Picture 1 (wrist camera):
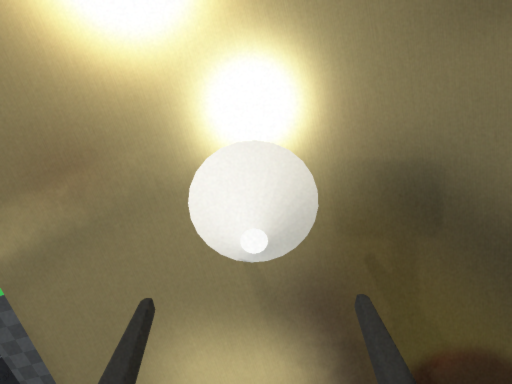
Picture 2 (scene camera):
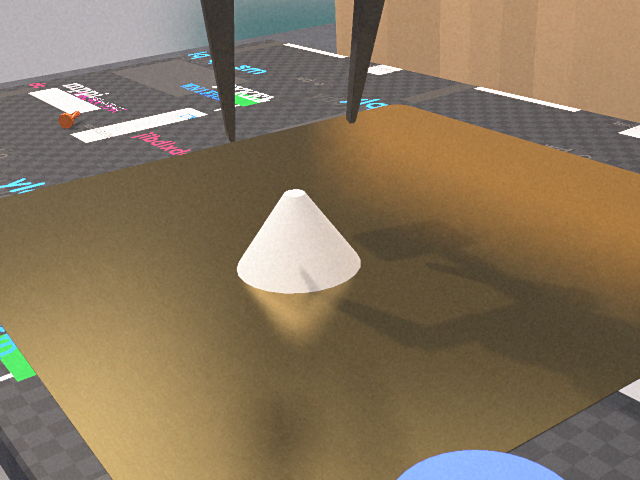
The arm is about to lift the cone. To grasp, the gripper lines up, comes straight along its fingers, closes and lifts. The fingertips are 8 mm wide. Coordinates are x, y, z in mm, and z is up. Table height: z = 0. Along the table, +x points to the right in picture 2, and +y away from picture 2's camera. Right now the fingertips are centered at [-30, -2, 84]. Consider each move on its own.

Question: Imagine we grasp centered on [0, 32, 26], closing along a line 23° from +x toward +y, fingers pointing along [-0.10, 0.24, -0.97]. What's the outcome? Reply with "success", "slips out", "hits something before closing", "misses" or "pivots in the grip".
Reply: hits something before closing

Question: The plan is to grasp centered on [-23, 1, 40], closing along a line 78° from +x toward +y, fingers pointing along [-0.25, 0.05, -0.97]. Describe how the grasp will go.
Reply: It slips out as the fingers close.

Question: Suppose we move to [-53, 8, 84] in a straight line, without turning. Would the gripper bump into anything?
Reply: No.
